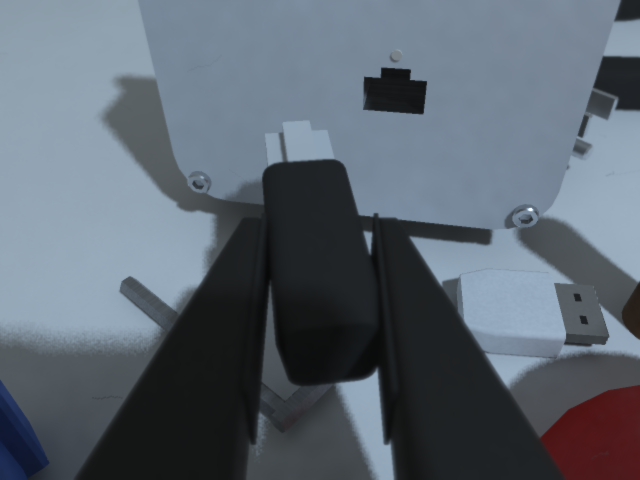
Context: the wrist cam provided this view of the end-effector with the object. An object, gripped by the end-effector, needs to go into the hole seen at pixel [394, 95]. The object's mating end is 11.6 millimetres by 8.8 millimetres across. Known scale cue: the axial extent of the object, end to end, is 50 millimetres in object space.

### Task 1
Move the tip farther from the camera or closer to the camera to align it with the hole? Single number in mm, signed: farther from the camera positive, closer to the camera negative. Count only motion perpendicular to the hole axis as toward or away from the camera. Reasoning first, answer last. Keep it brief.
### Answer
Tip at (296, 146), hole at (394, 95)
Gap along the axis ≈ 15.4 mm
Pushed straight in, it lands at (312, 105)
Its miss has a component of 33.7 px farther from the camera
Scale that way ≈ 4.35 px/mm
Offset = 33.7 / 4.35 = 7.7 mm
Answer: -7.7
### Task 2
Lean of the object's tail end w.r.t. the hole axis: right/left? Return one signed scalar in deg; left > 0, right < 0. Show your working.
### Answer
Tip at (296, 146)
30 mm back along its center line: (314, 251)
If it were straight, that would be at (252, 254)
The difference has a component of 58.7 px right
At about 6.59 px/mm, that's 58.7 / 6.59 = 8.9 mm
Its tail end leans asin(8.9 / 30) = 17° that way, so its tip points left
Answer: -17
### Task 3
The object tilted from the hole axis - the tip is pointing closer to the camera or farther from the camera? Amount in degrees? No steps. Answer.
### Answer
farther, 6 deg
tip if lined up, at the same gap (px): (385, 137)
